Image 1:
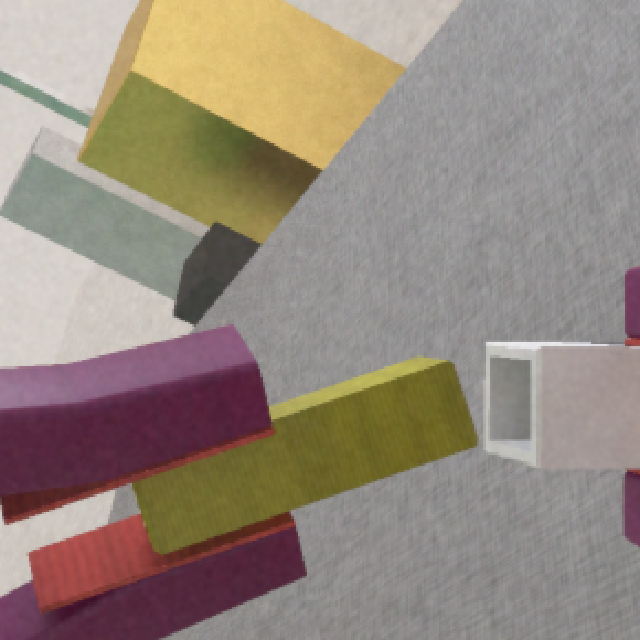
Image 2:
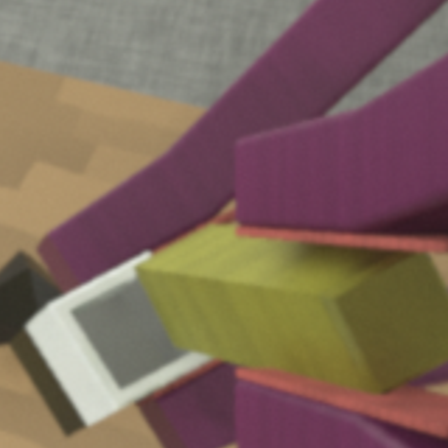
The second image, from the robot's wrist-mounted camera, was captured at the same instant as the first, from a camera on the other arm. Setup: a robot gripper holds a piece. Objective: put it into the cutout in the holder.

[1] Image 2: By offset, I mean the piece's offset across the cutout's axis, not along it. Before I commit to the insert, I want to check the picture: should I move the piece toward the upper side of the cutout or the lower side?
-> Move it toward the lower side in the picture.

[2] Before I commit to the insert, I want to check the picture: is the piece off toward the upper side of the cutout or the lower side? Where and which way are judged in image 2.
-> It's off toward the upper side in the picture.

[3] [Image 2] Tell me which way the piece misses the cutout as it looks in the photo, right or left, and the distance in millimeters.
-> Right, 3.9 millimeters

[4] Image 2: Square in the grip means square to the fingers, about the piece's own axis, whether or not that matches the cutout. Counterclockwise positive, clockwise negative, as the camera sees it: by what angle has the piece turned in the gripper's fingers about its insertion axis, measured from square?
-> 28°

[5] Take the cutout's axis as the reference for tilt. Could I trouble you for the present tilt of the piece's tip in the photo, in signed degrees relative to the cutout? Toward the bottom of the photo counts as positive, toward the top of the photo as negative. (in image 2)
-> -18°

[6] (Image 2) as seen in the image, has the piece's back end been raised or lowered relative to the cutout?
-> it's been lowered.

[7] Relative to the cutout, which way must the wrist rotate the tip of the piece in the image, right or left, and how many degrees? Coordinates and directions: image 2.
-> Right, 6 degrees

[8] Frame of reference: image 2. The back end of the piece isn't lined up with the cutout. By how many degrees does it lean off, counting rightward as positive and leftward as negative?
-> +6°
